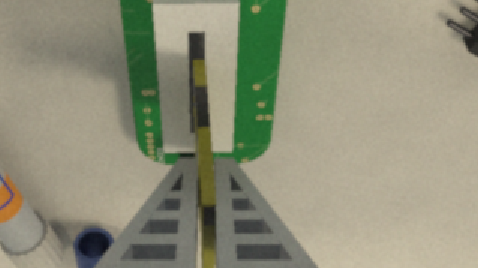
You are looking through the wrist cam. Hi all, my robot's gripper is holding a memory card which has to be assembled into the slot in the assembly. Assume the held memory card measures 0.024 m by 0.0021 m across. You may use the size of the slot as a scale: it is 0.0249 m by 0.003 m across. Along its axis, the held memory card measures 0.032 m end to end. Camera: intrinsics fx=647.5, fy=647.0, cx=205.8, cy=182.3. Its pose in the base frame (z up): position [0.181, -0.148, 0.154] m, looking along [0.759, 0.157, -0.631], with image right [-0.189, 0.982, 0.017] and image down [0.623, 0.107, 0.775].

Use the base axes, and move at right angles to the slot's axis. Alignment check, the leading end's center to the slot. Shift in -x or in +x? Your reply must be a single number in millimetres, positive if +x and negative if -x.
-5.1
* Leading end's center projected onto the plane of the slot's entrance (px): (199, 107)
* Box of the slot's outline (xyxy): [187, 31, 205, 133]
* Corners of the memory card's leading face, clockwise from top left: (193, 59), (205, 59), (205, 150), (195, 150)
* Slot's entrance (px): (197, 86)
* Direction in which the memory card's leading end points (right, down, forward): [-0.05, -0.78, 0.63]
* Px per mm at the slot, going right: 5.4
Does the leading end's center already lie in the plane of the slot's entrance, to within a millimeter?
Yes
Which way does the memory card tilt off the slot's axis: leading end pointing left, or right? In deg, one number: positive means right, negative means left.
-2
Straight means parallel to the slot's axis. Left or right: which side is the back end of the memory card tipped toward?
Right
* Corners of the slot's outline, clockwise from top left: (187, 31), (205, 31), (205, 133), (190, 133)
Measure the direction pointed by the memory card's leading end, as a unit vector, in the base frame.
[0.00, -0.04, -1.00]
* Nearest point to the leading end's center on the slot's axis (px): (197, 87)
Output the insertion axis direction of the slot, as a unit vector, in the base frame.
[0.00, 0.00, -1.00]
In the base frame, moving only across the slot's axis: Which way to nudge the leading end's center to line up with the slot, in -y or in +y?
-y
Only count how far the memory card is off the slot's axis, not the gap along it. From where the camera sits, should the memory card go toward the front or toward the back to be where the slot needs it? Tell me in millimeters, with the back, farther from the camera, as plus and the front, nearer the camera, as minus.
-5.3 mm
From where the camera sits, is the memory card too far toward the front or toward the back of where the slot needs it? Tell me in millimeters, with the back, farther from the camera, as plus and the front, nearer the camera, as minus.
+5.3 mm
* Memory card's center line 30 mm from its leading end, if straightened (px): (201, 239)
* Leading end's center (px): (199, 108)
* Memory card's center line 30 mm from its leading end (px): (208, 239)
